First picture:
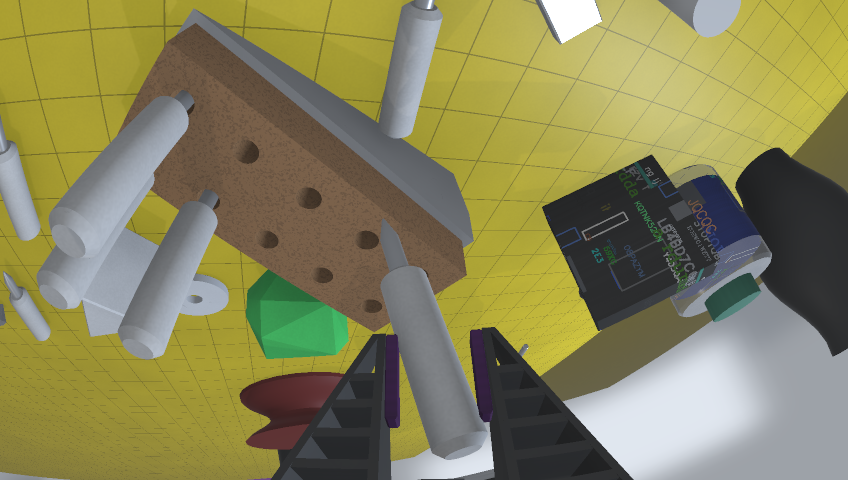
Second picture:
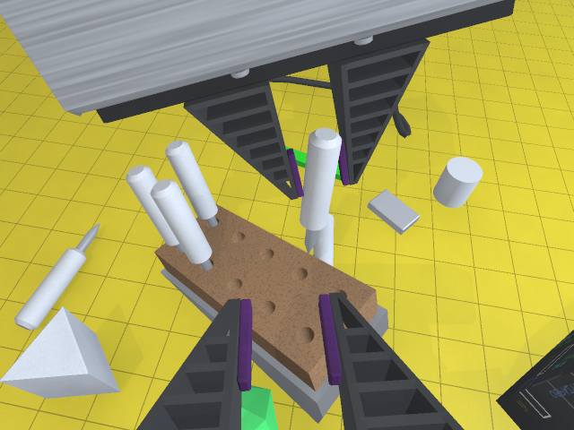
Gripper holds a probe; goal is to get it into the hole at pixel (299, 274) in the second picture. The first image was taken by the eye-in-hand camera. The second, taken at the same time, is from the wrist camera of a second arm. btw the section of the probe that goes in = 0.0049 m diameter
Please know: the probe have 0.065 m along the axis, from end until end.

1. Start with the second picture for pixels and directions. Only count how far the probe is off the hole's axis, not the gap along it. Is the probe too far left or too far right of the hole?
right

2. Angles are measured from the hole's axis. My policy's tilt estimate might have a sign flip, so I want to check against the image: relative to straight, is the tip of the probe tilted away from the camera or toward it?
The tip is tilted away from the camera.

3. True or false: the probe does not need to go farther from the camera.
True

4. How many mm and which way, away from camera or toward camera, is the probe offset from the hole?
8.8 mm away from the camera.

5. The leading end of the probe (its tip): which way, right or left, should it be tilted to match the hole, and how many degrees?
Right, 14°

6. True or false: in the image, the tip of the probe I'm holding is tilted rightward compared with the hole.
False
